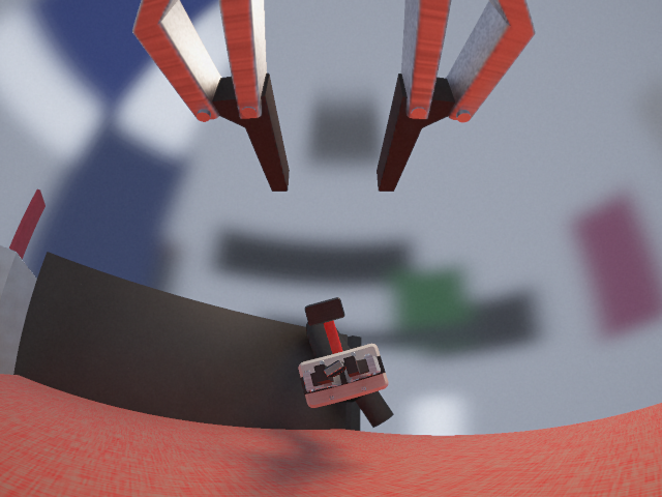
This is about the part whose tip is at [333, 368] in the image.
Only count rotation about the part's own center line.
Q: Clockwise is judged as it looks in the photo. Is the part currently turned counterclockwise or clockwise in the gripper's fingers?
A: Counterclockwise
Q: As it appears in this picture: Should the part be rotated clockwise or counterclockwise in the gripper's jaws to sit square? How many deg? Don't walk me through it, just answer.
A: Clockwise, 17°
